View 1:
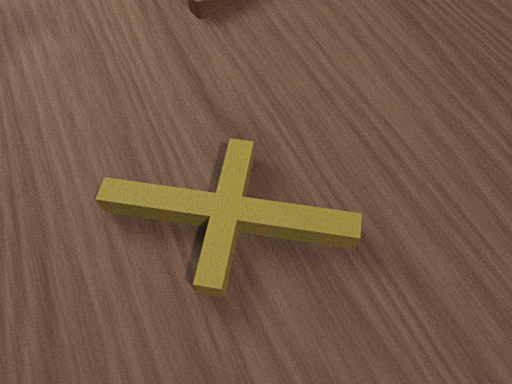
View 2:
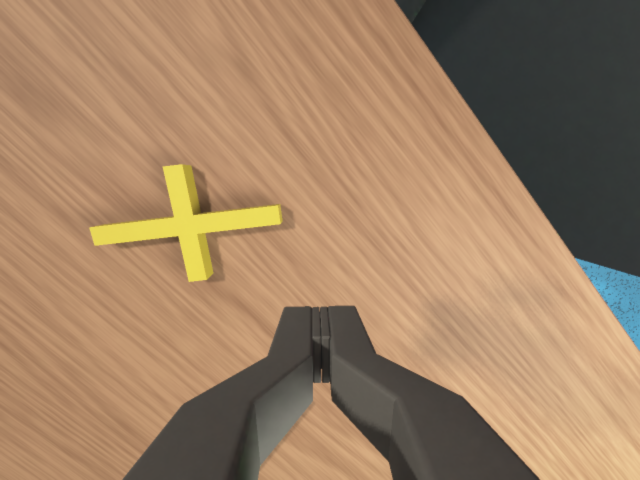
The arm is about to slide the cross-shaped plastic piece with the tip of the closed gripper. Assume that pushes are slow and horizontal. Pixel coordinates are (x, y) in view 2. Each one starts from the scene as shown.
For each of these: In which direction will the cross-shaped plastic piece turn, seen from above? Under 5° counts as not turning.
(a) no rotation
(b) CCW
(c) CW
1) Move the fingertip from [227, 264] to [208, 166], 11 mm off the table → b
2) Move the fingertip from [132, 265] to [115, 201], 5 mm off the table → c
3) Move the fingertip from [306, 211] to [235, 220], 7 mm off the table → a
